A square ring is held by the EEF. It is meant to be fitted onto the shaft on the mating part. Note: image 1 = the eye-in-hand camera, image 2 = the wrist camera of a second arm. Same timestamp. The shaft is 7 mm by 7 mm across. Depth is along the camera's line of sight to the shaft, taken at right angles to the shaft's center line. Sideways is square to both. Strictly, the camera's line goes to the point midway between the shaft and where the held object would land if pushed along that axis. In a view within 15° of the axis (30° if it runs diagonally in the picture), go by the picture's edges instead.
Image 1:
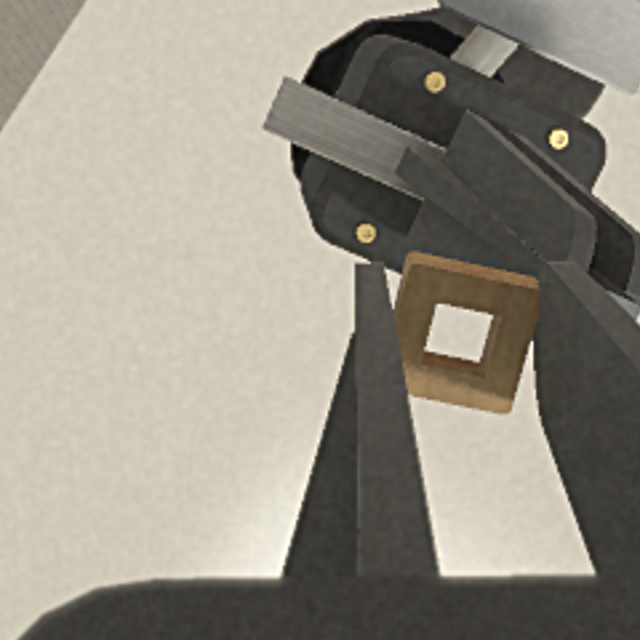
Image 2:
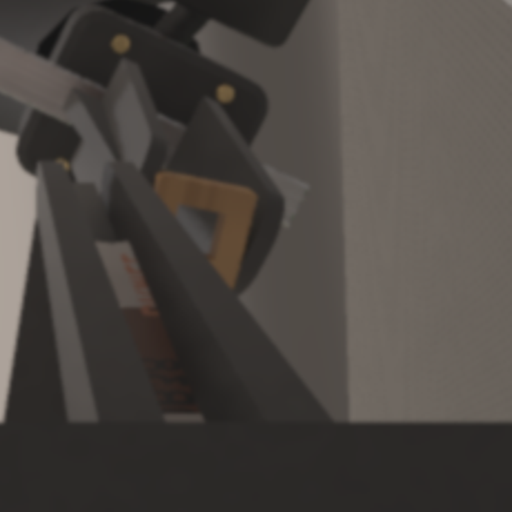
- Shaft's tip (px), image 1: [612, 318]
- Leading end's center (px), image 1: [456, 326]
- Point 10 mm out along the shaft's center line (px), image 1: [632, 335]
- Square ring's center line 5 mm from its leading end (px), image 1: [460, 338]
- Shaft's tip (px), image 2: [74, 201]
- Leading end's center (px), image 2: [196, 232]
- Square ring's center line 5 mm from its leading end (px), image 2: [192, 227]
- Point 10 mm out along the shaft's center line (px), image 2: [70, 187]
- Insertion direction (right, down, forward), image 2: [0.00, 0.26, -0.96]
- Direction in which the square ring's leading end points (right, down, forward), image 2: [-0.02, 0.16, -0.99]
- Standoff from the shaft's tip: 10 mm
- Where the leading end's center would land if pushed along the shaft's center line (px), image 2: [207, 248]
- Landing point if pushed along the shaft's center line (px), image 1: [445, 309]

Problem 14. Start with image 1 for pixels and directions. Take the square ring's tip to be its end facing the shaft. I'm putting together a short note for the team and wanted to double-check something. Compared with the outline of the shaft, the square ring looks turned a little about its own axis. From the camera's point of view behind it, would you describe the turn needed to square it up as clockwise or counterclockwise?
Clockwise

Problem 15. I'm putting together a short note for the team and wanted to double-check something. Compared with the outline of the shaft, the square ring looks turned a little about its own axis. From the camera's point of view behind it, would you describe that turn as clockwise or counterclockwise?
Counterclockwise

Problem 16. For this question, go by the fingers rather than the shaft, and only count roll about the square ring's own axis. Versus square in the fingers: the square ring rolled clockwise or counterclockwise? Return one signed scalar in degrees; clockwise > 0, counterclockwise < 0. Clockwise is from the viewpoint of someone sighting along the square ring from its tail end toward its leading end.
13.4

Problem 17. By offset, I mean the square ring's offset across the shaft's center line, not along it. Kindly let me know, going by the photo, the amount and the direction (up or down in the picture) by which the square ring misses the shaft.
Up, 2 mm

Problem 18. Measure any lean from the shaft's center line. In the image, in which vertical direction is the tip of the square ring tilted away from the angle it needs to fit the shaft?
Up

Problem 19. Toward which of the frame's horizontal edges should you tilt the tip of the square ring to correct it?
Toward the bottom edge

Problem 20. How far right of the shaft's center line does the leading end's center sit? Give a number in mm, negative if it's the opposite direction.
-25
